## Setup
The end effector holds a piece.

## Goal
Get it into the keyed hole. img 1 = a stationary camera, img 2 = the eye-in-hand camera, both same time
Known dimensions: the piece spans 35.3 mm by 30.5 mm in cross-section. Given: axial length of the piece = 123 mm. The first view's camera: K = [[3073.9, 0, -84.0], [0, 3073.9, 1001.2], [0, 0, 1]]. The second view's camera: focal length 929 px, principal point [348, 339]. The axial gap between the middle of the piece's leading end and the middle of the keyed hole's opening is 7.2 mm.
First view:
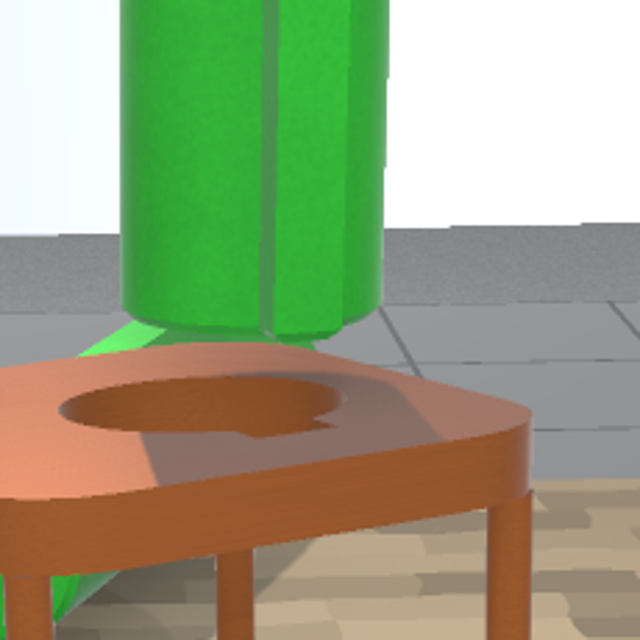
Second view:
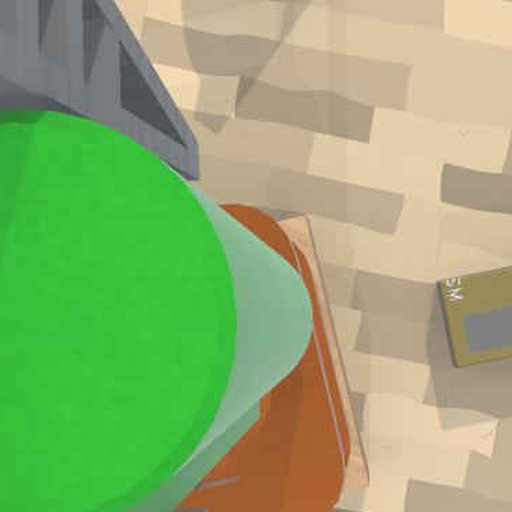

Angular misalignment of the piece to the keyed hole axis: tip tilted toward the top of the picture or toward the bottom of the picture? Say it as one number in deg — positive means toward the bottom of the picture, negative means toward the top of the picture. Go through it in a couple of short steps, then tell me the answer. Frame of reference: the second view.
Tip at [238, 318]
50 mm back along its center line: [195, 319]
If it were straight, that would be at [187, 310]
The difference has a component of 8.9 px toward the bottom of the picture
At about 6.73 px/mm, that's 8.9 / 6.73 = 1.3 mm
Its rear end leans asin(1.3 / 50) = 1° that way, so its tip points toward the top of the picture
So: -1
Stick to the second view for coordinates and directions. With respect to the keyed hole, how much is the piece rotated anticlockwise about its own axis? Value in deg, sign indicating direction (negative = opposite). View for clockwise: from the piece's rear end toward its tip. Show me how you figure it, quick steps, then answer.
Across its tip, its midline runs from [235, 236] to [240, 399]
Matched to the keyed hole, that would run from [219, 238] to [257, 397]
So it's rolled about 12° clockwise
So: -12
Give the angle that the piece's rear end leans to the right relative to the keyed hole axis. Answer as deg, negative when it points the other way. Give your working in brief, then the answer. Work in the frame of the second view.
Tip at [238, 318]
50 mm back along its center line: [195, 319]
If it were straight, that would be at [187, 310]
The difference has a component of 8.0 px to the right
At about 6.69 px/mm, that's 8.0 / 6.69 = 1.2 mm
Its rear end leans asin(1.2 / 50) = 1° that way, so its tip points to the left
So: +1
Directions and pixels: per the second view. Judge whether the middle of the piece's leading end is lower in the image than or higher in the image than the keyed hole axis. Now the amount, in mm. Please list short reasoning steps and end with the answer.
Tip at [238, 318], keyed hole at [194, 387]
Gap along the axis ≈ 7.2 mm
Pushed straight in, it lands at [243, 318]
Its miss has a component of 68.5 px toward the top of the picture
Scale that way ≈ 4.75 px/mm
Offset = 68.5 / 4.75 = 14.4 mm
So: higher, 14.4 mm
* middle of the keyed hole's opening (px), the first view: [201, 403]
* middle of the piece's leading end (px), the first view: [250, 312]
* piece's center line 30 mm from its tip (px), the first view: [254, 45]
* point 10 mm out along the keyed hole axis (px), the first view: [199, 314]
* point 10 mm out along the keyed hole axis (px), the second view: [184, 390]
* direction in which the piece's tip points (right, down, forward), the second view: [0.01, -0.03, 1.00]
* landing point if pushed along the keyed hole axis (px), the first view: [251, 374]
